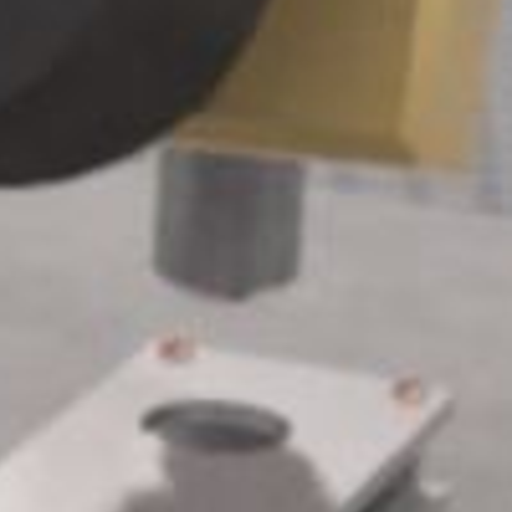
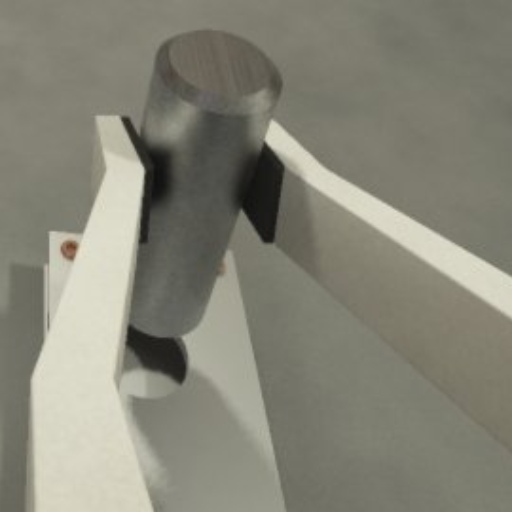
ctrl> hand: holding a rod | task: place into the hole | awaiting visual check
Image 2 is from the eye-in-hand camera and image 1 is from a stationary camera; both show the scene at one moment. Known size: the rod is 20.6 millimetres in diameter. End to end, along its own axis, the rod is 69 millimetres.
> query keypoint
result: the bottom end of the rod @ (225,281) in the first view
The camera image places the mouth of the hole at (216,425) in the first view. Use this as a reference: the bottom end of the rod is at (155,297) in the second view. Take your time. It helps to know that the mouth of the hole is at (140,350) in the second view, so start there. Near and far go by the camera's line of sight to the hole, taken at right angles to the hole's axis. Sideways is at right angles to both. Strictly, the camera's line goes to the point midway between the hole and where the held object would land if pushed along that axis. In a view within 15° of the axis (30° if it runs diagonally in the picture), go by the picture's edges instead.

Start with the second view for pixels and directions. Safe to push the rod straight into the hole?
Yes. It's lined up and straight, so push it straight in.
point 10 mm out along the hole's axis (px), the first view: (220,359)
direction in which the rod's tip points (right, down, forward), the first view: [-0.02, 0.92, 0.40]
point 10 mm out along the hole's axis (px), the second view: (146,326)
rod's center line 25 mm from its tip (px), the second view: (174,225)
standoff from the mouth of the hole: 21 mm
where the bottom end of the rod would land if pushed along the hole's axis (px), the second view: (140,350)
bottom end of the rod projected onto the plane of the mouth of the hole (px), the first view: (216,425)
